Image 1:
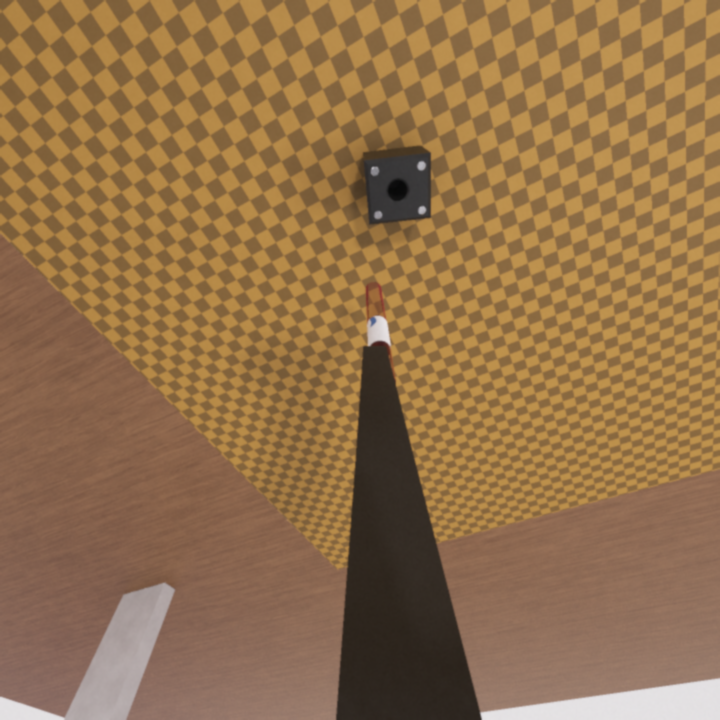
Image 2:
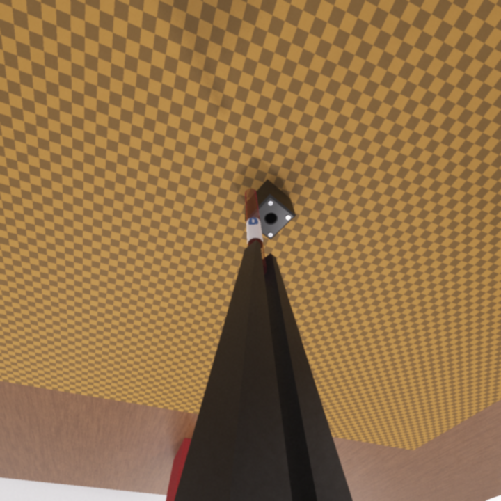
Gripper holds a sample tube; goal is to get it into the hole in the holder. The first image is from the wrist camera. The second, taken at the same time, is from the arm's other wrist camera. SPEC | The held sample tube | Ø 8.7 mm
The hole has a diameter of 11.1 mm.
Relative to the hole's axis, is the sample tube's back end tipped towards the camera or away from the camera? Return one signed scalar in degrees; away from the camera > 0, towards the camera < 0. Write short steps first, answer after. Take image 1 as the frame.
If it were straight, the sample tube would be seen about 23° from end-on
It's seen about 20° from end-on
Its back end leans 23 - 20 = 3° towards the camera, so its tip points away from the camera
Final answer: -3
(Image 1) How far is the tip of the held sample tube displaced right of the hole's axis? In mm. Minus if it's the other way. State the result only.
-23.2
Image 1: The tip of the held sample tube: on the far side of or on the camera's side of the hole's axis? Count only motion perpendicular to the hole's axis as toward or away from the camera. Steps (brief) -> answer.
Image 1: tip at (373, 288), hole at (397, 190)
Image 2: tip at (250, 193), hole at (270, 218)
Let g be the gap along the axis, d the offset away from image 1's camera, and s the offset to the right in image 1
s ≈ -23.2 mm
In image 1 it looks 37.5 mm out along the axis: 0.2 g + 0.95 d + 0.25 s = 37.5
In image 2 it looks -21.4 mm out along the axis: 0.46 g - 0.6 d + 0.65 s = -21.4
Solving: g = 35.9 mm, d = 38.0 mm
Final answer: Far side
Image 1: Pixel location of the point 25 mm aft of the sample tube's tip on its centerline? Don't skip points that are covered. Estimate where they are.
(375, 307)
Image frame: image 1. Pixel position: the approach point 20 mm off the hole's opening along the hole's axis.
(401, 198)
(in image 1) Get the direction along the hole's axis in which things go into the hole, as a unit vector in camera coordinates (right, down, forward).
[0.00, -0.56, 0.83]
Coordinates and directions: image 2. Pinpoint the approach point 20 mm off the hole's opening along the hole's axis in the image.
(272, 229)
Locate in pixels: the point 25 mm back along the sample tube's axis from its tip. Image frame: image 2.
(252, 208)
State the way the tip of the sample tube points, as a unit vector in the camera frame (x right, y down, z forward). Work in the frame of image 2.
[-0.04, -0.59, 0.80]
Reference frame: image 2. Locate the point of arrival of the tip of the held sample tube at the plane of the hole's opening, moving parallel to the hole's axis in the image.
(250, 177)
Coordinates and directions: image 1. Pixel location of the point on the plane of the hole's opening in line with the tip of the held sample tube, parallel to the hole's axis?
(371, 265)
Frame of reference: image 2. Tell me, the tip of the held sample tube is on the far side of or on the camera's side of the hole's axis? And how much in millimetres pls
41.9 mm to the camera's side
